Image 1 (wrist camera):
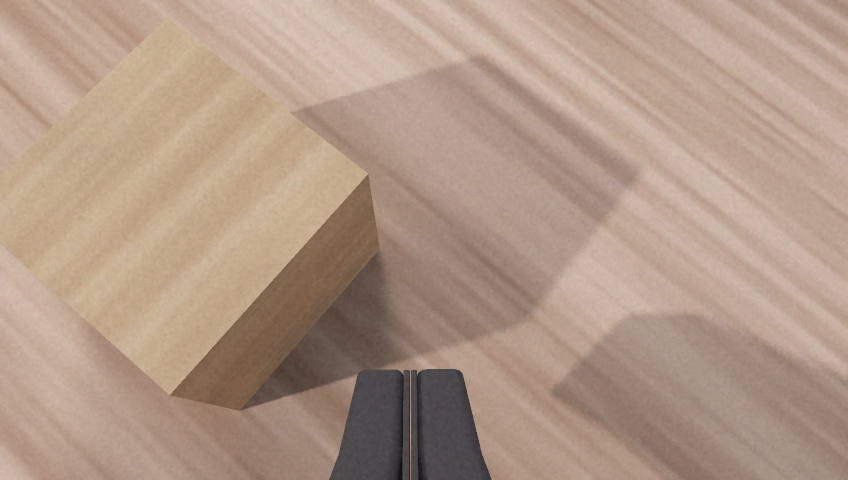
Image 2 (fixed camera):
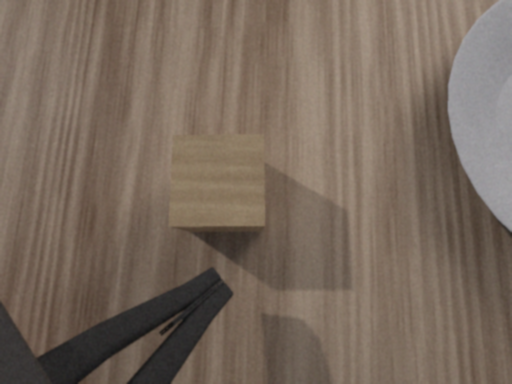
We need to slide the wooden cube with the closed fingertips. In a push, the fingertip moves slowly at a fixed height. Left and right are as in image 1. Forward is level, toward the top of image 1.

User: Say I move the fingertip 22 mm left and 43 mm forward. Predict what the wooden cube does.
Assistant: It slides, and turns counterclockwise by about 25° (seen from above).
